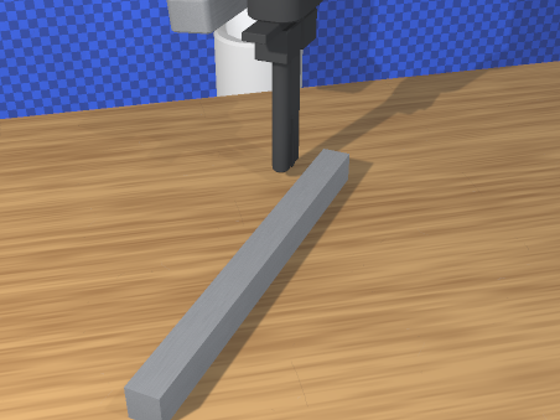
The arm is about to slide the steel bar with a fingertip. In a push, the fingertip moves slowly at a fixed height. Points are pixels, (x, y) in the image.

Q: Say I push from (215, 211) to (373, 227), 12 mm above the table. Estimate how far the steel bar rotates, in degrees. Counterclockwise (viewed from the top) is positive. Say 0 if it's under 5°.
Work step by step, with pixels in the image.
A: In the image, it goes mostly right.
The center of mass is at (258, 262).
The push's line passes above the center of mass.
Pushing right, above the center of mass, turns it clockwise.
Answer: -27
